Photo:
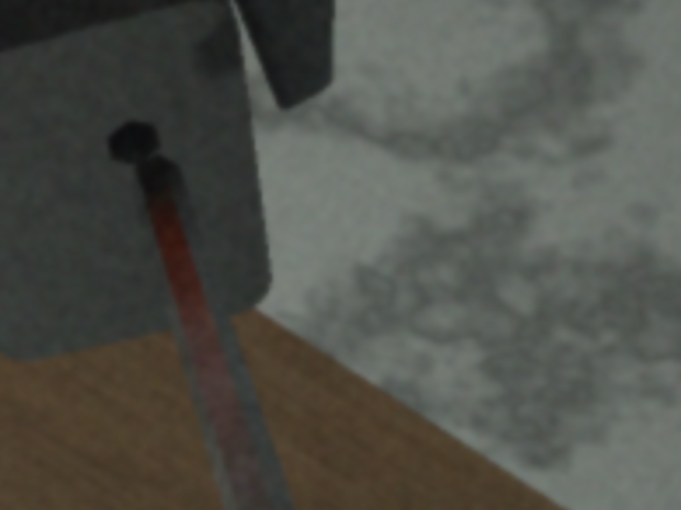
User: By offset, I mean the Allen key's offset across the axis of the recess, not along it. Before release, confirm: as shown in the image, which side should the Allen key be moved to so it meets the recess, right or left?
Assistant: Left

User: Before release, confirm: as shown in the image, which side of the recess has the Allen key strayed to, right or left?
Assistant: Right

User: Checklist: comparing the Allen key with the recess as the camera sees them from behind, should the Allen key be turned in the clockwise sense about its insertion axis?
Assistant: No

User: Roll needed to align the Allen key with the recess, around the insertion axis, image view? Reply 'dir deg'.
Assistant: ccw 18

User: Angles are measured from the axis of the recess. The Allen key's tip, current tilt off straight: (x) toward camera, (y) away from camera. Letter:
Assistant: y

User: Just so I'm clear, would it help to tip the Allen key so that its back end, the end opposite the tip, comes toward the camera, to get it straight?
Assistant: No

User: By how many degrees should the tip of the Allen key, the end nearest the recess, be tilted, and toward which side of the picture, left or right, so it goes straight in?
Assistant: 2° to the right

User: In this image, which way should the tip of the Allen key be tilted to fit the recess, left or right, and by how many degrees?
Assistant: Right, 2 degrees
